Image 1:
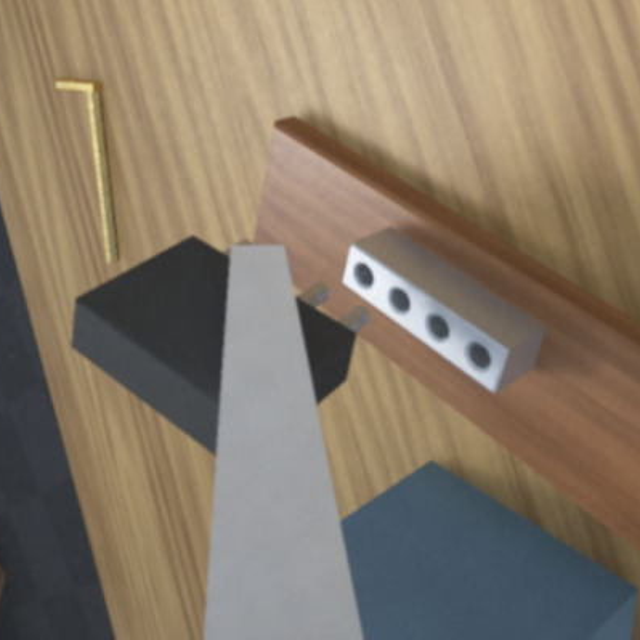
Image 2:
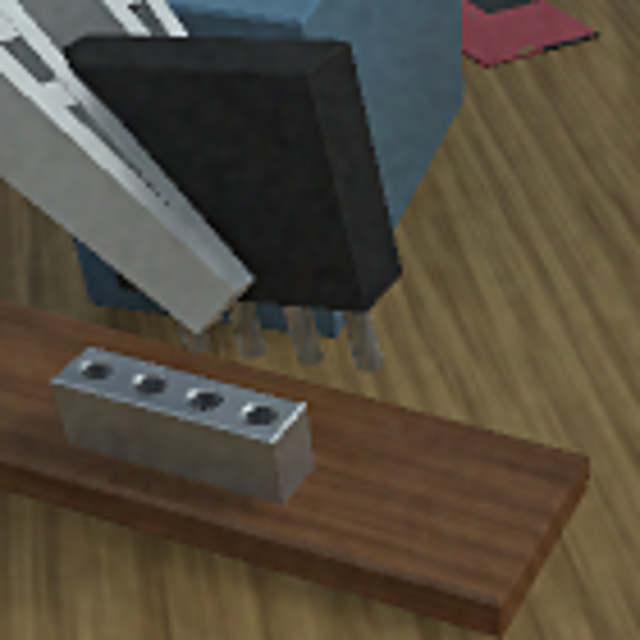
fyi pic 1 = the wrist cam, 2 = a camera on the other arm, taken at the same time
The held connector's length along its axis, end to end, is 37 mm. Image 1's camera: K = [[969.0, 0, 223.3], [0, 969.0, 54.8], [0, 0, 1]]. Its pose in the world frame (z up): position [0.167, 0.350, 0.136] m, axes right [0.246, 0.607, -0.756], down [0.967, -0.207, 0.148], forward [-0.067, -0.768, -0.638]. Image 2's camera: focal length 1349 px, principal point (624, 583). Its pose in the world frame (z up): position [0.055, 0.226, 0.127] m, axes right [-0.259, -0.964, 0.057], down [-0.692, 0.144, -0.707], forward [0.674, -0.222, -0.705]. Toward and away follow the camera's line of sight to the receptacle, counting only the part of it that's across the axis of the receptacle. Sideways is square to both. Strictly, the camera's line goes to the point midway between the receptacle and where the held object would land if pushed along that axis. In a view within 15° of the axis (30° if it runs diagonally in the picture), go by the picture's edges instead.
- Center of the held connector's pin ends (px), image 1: (302, 279)
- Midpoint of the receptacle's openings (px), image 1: (417, 314)
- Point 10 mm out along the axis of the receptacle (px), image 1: (377, 334)
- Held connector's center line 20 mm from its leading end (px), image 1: (226, 330)
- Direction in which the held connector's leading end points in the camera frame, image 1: [0.64, -0.22, 0.74]
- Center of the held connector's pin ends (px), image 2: (282, 355)
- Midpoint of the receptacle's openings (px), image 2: (177, 390)
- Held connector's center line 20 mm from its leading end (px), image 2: (235, 201)
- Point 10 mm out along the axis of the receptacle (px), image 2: (163, 325)
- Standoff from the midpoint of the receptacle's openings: 10.2 mm
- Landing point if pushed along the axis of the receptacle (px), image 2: (292, 422)
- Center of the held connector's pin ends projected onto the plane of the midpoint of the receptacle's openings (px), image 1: (343, 262)
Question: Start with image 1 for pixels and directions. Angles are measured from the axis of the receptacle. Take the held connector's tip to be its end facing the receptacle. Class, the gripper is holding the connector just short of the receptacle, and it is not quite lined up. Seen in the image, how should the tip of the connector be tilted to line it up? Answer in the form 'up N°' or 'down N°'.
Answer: down 8°
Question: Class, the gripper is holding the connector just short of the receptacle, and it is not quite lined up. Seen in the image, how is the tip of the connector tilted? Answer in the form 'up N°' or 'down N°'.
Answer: up 8°
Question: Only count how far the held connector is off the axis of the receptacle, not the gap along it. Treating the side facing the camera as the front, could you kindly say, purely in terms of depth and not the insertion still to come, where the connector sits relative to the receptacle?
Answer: Behind it
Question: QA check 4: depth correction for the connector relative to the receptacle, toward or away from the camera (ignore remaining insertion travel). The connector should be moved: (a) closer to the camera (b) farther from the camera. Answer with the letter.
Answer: a
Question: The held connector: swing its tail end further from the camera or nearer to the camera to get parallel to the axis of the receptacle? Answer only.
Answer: Further
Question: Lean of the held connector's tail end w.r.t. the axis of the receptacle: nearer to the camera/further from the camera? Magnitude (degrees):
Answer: Nearer, 6°
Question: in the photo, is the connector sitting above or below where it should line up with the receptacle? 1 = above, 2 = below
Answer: 1
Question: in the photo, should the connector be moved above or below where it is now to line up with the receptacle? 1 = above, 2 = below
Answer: 2
